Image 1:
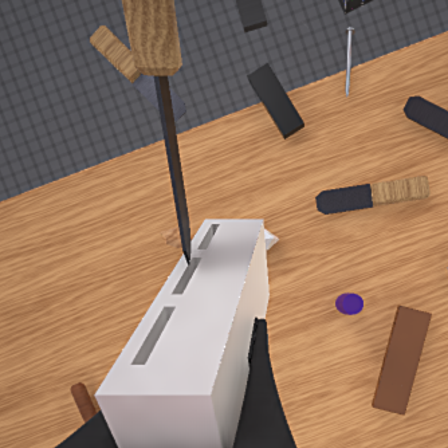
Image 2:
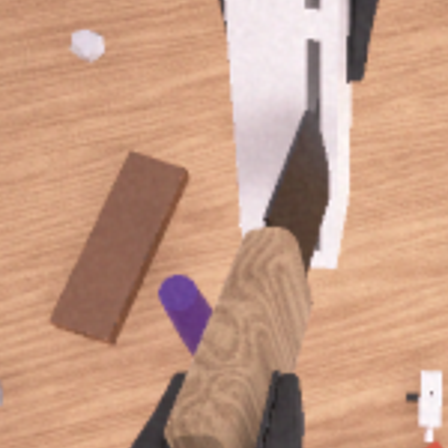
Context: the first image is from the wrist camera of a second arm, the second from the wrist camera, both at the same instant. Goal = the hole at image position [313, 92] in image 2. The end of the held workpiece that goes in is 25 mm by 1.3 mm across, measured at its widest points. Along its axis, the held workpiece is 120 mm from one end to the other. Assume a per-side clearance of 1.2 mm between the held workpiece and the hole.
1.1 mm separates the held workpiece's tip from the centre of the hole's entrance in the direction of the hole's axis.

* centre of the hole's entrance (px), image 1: (187, 274)
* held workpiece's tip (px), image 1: (189, 256)
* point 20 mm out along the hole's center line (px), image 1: (176, 220)
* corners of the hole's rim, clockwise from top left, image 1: (192, 257), (202, 257), (182, 294), (170, 294)
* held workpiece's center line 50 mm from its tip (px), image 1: (166, 108)
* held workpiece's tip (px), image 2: (322, 141)
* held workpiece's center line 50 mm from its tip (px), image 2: (288, 244)
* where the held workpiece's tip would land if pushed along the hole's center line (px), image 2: (323, 139)
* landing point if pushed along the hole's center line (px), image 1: (190, 258)
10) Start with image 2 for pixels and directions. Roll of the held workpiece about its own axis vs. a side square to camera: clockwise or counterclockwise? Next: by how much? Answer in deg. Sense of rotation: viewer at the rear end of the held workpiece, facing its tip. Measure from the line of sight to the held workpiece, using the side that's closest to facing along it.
counterclockwise, 29 degrees
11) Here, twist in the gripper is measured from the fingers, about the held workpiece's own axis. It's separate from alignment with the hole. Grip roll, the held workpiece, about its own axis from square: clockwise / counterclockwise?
counterclockwise
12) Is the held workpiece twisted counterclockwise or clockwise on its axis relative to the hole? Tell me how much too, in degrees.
counterclockwise, 12 degrees
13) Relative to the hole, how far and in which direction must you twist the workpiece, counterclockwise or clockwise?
Twist it 12° clockwise.
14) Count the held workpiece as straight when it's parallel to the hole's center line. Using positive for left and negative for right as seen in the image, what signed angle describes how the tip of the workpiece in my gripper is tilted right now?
-2°
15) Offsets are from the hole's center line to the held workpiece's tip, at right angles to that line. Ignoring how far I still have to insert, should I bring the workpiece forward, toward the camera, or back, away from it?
I should bring it forward.
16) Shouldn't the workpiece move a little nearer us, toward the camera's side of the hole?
Yes
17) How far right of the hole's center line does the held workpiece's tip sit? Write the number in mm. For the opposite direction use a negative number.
5.4
